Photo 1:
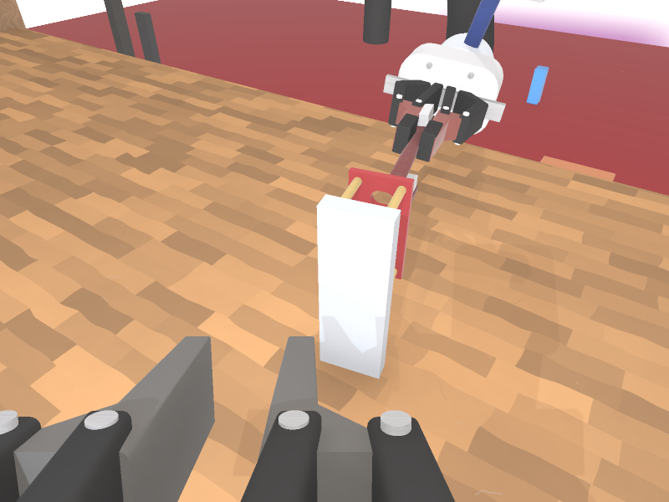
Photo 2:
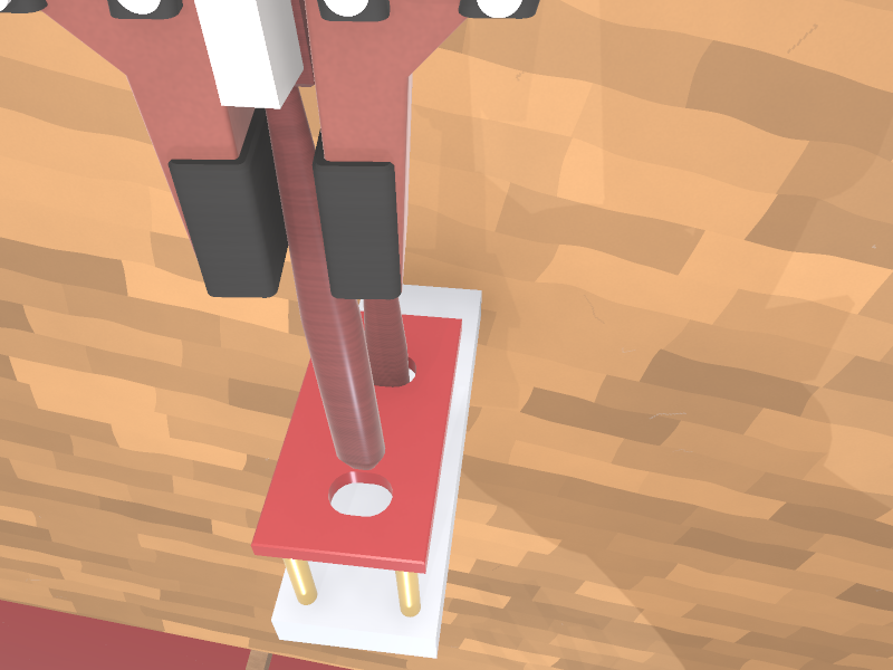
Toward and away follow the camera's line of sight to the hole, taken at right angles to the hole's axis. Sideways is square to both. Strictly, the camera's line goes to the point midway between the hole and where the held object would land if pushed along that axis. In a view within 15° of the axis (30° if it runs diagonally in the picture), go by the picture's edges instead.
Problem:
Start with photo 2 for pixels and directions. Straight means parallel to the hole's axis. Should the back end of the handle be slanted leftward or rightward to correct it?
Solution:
It should be slanted rightward.
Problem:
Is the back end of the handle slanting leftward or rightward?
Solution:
It slants leftward.
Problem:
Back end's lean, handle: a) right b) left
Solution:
b
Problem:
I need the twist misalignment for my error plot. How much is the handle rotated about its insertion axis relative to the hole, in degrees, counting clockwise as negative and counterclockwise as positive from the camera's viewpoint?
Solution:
-3°
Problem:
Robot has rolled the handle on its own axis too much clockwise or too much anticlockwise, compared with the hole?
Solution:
clockwise
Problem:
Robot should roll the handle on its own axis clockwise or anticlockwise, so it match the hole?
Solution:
anticlockwise
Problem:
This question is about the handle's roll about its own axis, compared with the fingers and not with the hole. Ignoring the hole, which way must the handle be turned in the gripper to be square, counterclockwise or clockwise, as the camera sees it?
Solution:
It must be turned counterclockwise in the gripper.
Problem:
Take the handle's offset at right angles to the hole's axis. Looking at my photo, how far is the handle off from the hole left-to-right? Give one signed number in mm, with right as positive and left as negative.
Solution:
+2 mm
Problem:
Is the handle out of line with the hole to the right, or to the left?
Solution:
right
